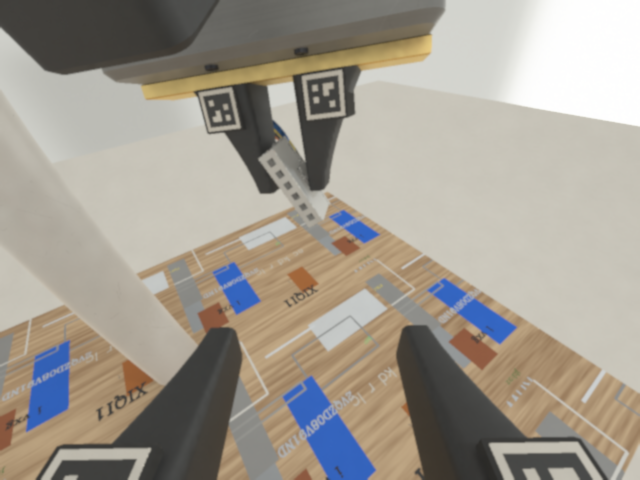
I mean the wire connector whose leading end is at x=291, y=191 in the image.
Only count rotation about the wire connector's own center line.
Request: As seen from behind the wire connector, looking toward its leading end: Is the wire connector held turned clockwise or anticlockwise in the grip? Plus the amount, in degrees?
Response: clockwise, 26 degrees
